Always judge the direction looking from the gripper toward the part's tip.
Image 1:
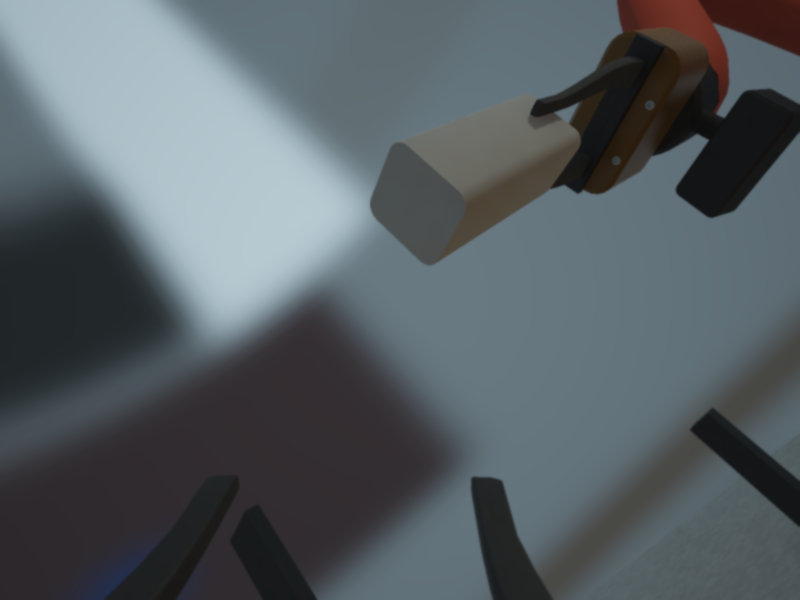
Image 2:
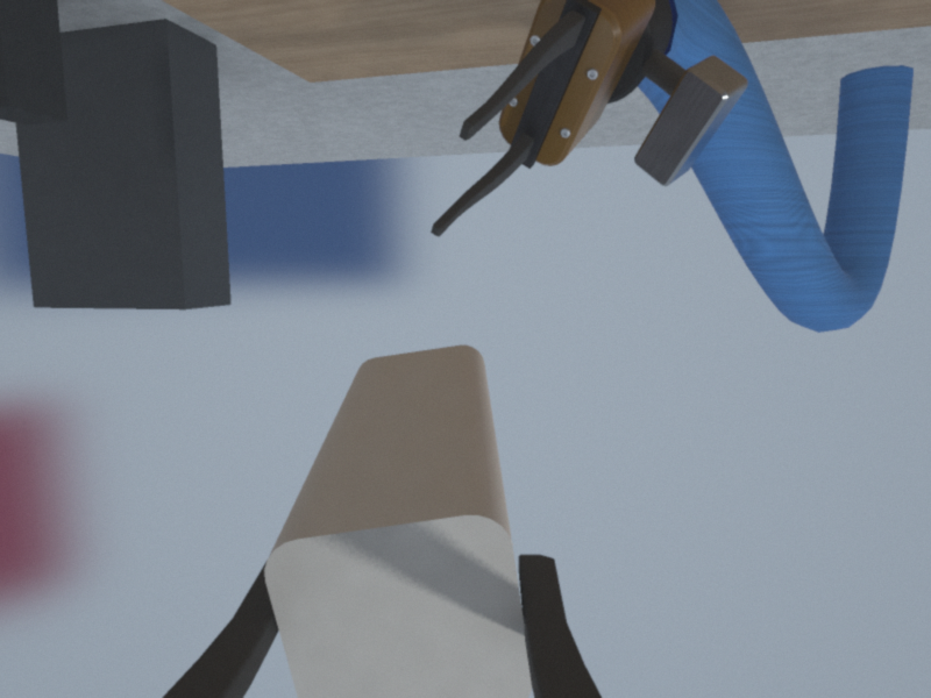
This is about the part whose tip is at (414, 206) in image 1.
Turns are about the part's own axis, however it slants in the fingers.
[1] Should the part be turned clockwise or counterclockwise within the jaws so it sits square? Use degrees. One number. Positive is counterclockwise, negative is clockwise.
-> -8

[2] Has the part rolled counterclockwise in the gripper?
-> Yes
